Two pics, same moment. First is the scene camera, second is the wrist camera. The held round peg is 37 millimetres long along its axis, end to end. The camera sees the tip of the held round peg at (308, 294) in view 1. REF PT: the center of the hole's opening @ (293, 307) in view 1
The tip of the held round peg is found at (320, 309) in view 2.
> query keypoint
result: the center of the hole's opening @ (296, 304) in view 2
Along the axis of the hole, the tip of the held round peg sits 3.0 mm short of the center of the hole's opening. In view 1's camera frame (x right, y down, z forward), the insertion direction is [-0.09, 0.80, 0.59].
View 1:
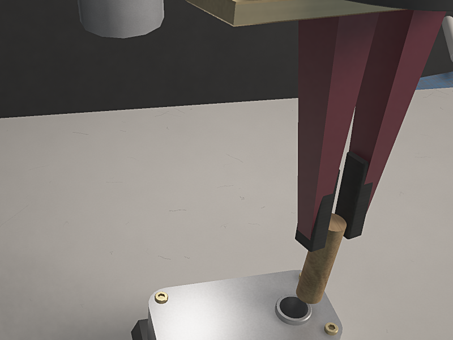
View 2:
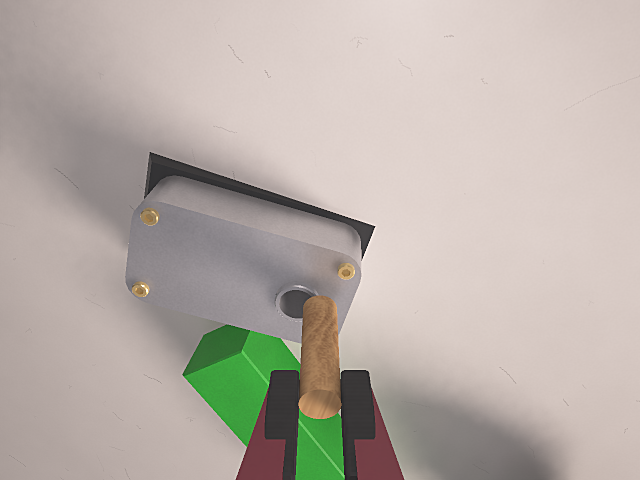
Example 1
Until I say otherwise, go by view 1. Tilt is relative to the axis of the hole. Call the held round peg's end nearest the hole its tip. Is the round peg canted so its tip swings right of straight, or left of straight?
Left
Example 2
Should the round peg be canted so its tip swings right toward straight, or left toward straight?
Right
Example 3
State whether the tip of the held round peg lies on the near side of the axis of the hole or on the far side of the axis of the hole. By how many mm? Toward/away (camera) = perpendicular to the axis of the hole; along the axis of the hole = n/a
far side, 6 mm
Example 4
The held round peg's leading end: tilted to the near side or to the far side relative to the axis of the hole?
near side
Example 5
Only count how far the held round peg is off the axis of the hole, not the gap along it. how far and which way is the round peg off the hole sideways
5 mm right
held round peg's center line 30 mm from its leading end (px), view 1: (327, 236)
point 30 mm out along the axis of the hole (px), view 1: (306, 251)
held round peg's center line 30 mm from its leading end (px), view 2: (320, 382)
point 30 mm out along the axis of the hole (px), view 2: (285, 373)
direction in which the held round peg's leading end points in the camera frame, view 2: [0.00, -0.51, 0.86]
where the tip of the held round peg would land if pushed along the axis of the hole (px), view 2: (320, 303)
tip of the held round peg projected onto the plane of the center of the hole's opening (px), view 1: (307, 299)
